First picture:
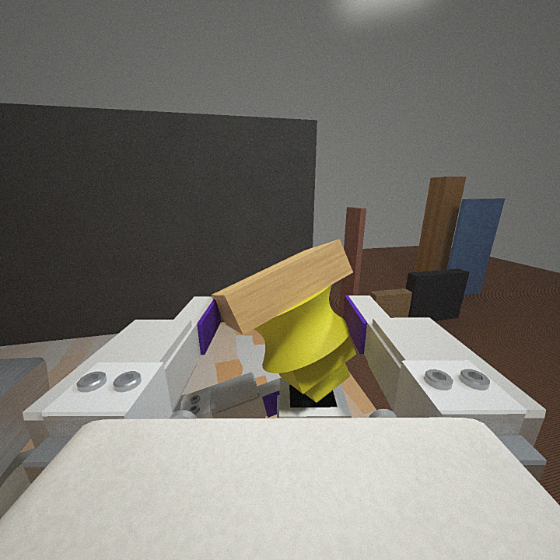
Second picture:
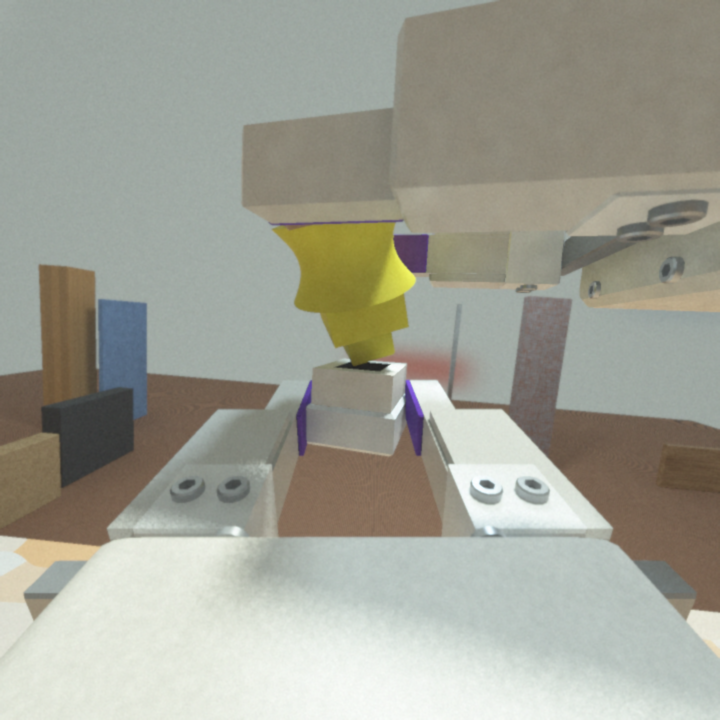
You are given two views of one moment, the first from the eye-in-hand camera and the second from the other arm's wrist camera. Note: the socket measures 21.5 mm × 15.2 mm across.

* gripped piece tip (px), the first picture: (325, 384)
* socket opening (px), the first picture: (312, 395)
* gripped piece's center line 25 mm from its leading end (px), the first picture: (304, 338)
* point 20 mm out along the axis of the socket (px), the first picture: (313, 359)
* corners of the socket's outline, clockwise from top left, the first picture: (289, 384), (331, 384), (337, 407), (290, 407)
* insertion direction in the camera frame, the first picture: [0.01, 0.95, 0.30]
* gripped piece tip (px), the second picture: (366, 349)
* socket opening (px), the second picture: (364, 365)
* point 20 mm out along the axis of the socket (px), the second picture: (367, 306)
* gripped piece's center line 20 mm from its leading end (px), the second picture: (354, 295)
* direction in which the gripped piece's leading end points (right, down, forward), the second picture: [0.20, 0.87, 0.44]
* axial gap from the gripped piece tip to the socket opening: 5 mm
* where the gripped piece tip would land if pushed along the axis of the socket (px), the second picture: (365, 363)
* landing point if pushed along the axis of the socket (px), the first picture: (324, 393)
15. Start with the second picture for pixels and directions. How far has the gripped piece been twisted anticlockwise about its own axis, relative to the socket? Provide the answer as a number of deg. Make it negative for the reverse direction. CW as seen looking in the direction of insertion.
27.6
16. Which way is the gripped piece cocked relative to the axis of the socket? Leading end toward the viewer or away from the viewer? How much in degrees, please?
21.0 deg away
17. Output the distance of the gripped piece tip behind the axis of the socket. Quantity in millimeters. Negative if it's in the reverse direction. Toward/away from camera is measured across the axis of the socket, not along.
6
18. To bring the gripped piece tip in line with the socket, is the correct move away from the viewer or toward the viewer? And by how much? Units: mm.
6 mm toward
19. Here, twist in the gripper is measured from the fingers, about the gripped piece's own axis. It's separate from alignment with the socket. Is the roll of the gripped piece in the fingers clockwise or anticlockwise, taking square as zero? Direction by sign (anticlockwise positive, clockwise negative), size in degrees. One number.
25.7
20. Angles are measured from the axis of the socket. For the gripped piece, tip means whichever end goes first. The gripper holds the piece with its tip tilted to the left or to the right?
The tip is tilted to the right.
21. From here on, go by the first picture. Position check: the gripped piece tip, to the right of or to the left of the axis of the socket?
right
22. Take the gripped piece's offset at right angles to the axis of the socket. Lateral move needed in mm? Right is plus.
-6 mm
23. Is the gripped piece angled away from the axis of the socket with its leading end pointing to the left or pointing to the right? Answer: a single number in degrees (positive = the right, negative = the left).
24.6
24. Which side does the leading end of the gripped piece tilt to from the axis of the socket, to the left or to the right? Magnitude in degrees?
24.6 deg right
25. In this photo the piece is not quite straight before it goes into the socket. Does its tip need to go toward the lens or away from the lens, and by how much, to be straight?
Away from the lens, 5.1°
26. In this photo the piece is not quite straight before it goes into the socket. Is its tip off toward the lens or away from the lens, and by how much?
Toward the lens, 5.1°
